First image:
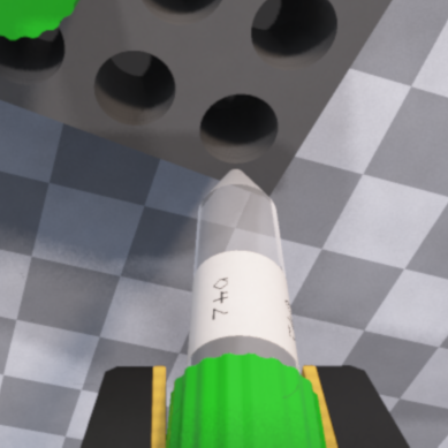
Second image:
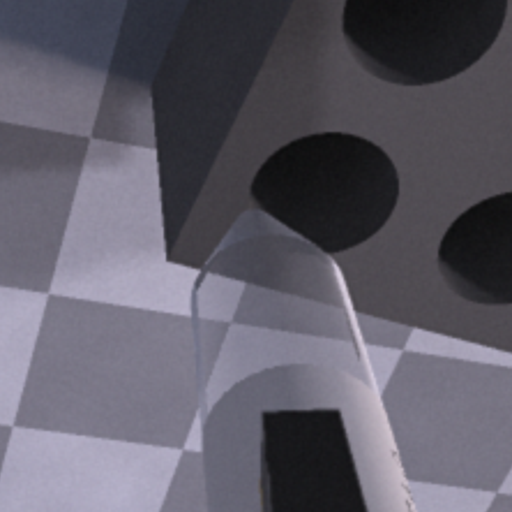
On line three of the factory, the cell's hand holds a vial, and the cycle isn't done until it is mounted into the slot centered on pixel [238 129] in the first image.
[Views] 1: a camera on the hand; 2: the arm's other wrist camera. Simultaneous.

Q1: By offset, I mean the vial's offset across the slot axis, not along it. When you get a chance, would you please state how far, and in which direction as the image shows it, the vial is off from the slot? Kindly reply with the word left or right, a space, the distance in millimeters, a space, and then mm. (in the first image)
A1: left 3.4 mm
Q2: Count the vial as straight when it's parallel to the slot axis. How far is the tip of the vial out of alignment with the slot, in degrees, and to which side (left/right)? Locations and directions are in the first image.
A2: 6 degrees, right
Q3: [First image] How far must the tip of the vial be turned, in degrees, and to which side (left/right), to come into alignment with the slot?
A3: 6 degrees, left
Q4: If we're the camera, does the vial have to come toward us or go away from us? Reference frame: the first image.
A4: toward us
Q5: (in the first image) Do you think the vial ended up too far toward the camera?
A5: No
